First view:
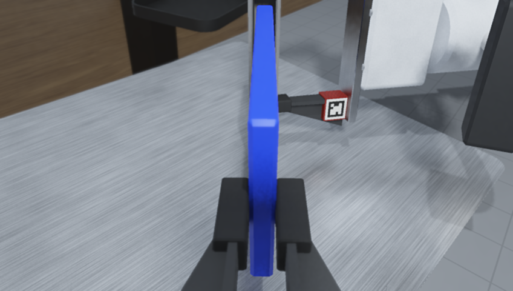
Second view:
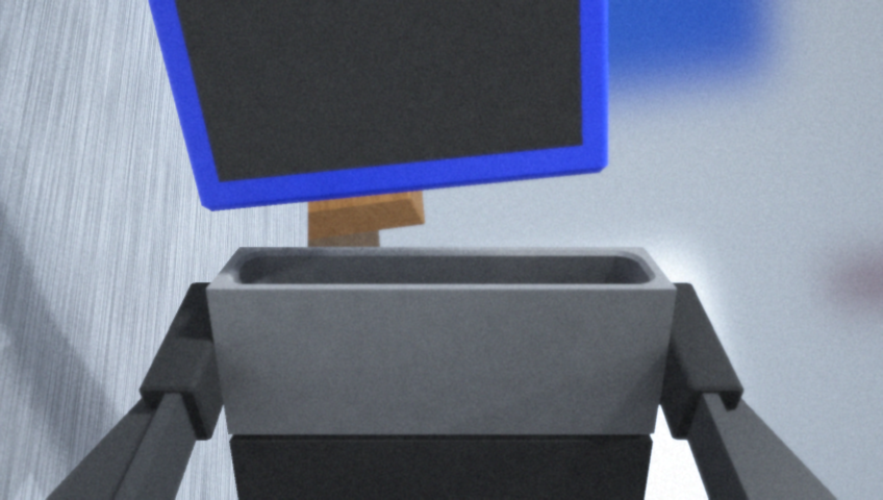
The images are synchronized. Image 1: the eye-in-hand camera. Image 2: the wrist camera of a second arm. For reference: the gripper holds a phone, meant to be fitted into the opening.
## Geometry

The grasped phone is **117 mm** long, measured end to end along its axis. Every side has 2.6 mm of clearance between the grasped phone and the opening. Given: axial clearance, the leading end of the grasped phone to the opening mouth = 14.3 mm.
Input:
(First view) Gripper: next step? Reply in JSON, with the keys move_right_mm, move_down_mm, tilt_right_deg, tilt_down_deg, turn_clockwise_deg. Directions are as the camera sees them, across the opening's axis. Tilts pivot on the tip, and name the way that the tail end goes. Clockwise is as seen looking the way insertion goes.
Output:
{"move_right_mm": -0.4, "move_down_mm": -6.1, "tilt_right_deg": -1, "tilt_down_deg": -6, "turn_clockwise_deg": 0}
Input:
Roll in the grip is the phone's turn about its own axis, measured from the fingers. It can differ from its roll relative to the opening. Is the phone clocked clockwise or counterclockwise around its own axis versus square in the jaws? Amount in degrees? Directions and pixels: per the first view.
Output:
0 degrees
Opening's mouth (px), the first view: [263, 47]
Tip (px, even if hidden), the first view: [264, 64]
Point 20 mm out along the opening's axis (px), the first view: [263, 56]
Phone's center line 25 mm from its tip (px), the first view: [263, 83]
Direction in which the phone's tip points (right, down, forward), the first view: [0.02, -0.57, 0.82]
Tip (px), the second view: [404, 187]
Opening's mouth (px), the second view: [441, 266]
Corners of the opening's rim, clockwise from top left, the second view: [249, 251], [633, 251], [656, 282], [226, 282]
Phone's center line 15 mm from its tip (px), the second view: [392, 95]
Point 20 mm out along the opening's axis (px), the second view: [441, 152]
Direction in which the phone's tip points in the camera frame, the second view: [0.10, 0.92, 0.38]
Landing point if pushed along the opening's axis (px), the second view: [406, 267]
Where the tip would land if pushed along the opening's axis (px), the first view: [264, 57]
